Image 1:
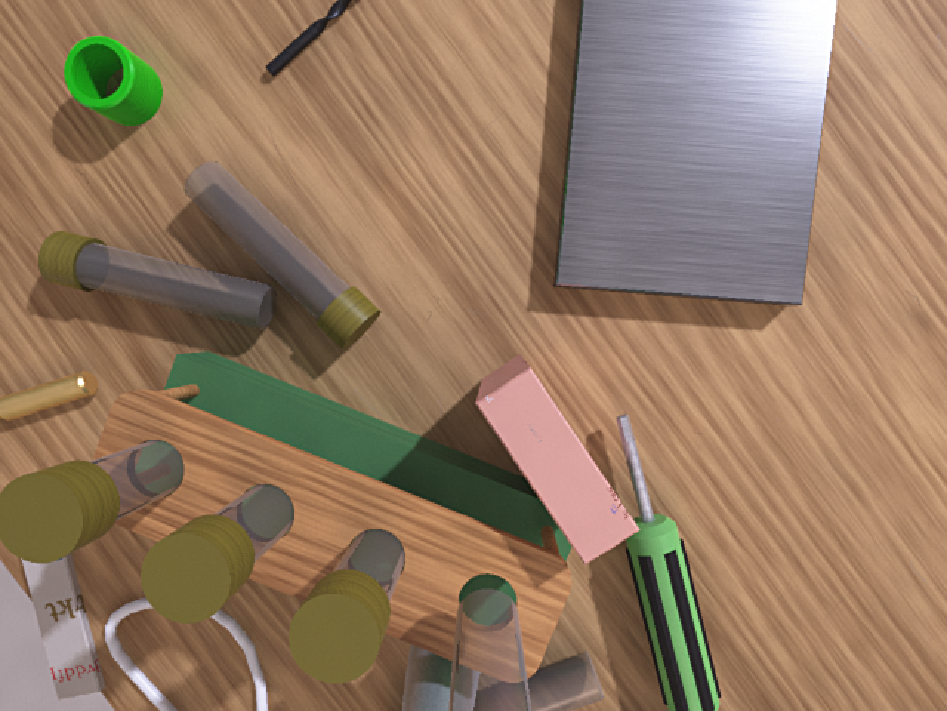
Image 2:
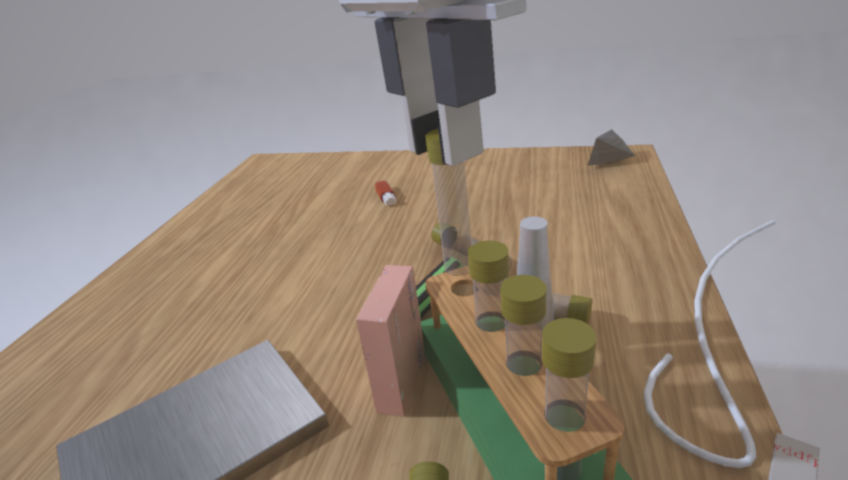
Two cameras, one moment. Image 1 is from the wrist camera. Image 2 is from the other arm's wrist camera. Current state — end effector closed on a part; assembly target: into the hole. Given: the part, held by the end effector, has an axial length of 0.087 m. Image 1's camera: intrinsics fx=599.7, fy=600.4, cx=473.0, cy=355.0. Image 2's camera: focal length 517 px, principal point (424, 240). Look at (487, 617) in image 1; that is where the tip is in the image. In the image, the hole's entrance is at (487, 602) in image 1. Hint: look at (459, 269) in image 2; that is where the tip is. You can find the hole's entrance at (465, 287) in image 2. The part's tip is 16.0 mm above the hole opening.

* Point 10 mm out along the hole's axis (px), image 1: (487, 618)
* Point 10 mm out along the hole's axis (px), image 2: (464, 274)
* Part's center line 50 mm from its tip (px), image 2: (451, 195)
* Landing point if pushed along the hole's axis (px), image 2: (461, 289)
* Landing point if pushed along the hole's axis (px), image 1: (488, 592)

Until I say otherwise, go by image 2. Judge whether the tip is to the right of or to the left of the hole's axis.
Left

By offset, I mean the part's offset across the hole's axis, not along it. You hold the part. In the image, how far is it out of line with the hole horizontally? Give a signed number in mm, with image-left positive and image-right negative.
+3 mm

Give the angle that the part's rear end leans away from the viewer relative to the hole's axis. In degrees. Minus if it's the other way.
1
